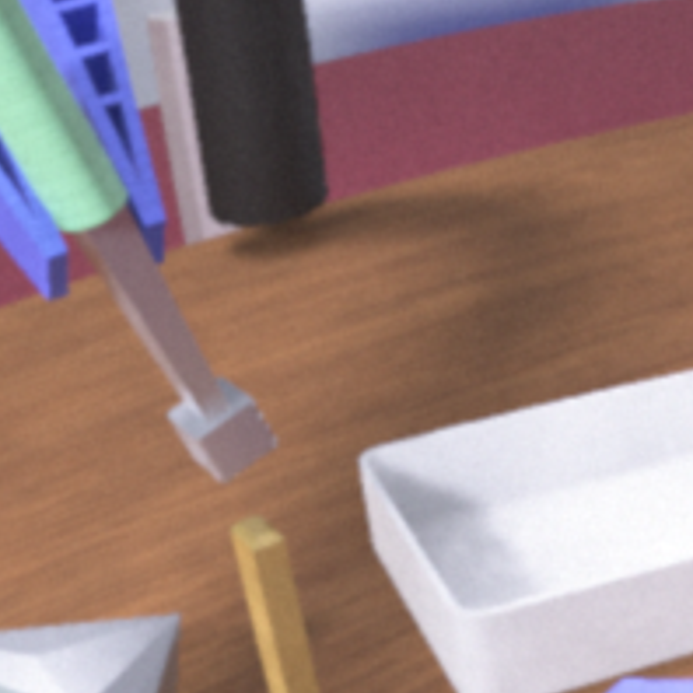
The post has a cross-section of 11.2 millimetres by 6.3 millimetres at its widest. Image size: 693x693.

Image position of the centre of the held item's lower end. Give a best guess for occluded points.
(235, 450)

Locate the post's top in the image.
(255, 526)

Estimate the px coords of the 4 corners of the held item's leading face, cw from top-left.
(192, 456), (245, 418), (280, 444), (224, 485)

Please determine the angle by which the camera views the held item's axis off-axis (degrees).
64

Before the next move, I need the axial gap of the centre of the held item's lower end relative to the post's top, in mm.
14.3

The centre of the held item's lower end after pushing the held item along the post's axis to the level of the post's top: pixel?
(250, 520)

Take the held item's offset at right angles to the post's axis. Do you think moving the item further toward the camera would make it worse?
No

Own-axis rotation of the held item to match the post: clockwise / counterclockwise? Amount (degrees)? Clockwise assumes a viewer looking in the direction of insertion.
1° clockwise

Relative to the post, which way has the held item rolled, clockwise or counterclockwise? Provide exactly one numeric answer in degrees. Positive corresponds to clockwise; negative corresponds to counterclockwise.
-1

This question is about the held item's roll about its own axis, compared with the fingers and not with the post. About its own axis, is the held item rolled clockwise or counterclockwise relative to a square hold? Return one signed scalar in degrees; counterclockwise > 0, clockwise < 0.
-1

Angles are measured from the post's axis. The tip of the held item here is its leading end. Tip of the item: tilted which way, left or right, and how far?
17° to the right

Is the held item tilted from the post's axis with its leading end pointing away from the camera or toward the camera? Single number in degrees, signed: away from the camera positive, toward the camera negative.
4

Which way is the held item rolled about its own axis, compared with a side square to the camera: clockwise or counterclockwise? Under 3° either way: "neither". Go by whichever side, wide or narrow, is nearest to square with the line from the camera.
Counterclockwise
